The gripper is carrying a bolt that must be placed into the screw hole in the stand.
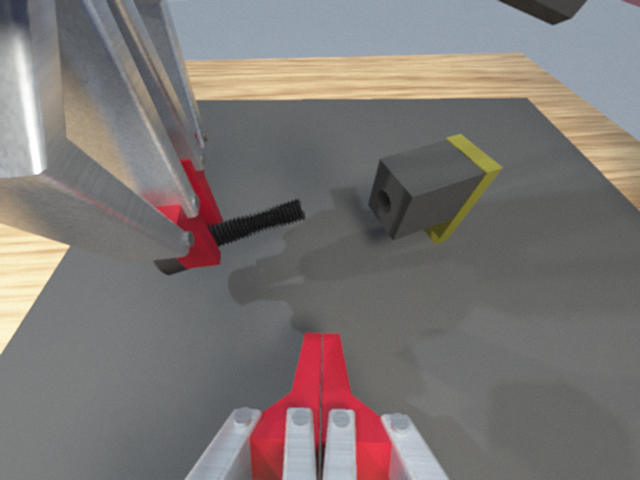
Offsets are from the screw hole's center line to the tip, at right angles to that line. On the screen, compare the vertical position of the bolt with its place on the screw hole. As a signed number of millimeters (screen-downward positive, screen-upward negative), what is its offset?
-9.4 mm

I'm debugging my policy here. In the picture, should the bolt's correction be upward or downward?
Downward

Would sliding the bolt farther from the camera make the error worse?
Yes

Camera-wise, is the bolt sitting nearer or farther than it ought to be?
farther

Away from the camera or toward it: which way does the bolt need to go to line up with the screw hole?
toward
